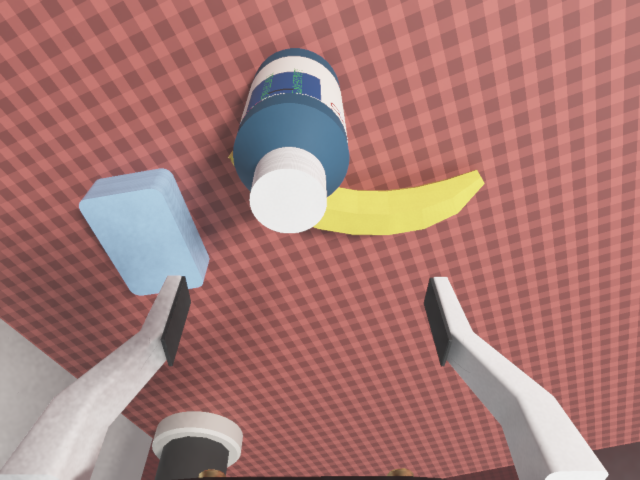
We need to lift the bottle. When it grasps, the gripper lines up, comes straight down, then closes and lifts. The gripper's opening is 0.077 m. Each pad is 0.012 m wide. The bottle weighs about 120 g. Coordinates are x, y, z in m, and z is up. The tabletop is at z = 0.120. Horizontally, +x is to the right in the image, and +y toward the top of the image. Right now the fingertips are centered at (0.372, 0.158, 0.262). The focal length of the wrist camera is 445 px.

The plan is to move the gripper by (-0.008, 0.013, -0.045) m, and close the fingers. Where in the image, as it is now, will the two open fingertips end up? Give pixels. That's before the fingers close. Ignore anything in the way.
(186, 182) and (386, 184)

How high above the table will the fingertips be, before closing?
0.097 m

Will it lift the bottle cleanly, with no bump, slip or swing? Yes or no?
Yes

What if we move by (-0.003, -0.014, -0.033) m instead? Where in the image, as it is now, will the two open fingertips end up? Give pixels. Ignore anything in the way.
(204, 255) and (396, 256)

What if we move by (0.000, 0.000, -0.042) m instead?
(211, 214) and (404, 215)

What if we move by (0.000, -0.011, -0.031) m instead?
(210, 252) and (406, 253)

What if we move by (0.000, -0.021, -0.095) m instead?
(235, 188) and (383, 189)
